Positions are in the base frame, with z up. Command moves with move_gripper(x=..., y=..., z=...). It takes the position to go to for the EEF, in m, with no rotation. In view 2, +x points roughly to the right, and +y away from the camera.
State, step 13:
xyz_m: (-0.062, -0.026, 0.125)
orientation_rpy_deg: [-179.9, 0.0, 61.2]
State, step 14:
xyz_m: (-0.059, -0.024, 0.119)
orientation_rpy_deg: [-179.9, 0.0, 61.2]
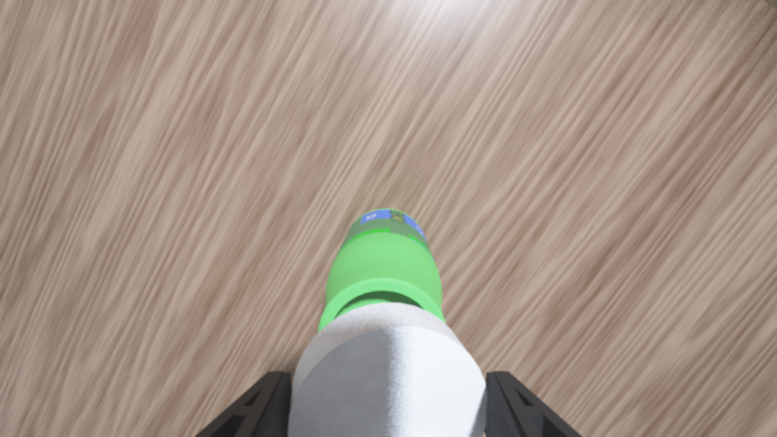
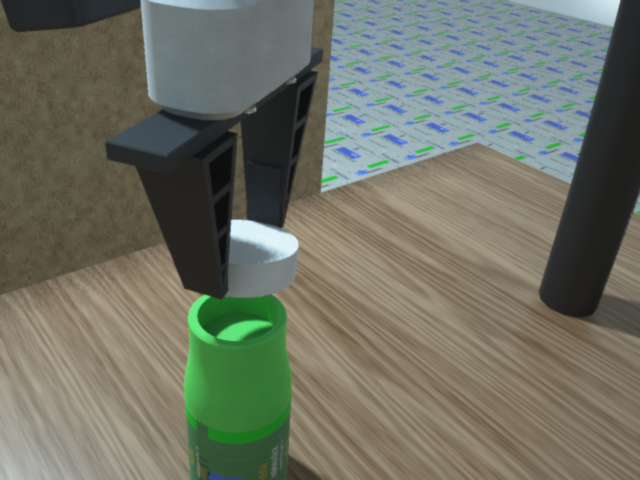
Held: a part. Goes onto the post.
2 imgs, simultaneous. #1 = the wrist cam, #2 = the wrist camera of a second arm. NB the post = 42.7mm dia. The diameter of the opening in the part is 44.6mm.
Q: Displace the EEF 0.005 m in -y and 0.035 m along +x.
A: move_gripper(x=-0.024, y=-0.029, z=0.119)

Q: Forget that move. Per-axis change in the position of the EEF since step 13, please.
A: (0.003, 0.002, -0.006)
